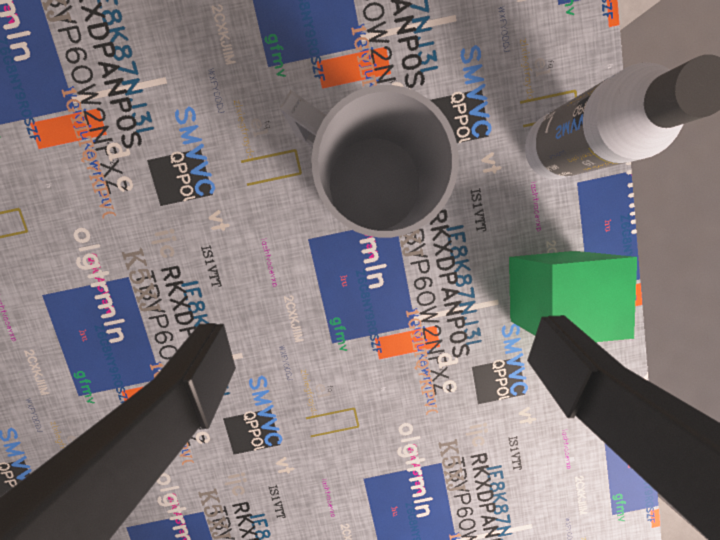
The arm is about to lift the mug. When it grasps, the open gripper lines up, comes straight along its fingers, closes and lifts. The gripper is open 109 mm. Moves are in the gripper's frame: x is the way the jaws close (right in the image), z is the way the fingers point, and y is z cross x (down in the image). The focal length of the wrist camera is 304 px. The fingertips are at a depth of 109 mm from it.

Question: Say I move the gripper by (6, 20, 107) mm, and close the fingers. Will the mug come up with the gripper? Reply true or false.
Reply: false

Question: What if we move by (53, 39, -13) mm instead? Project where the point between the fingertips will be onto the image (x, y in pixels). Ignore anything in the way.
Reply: (520, 440)

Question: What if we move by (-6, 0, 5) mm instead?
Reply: (364, 333)

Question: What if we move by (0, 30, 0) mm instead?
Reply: (381, 400)

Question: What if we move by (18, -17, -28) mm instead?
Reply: (465, 363)
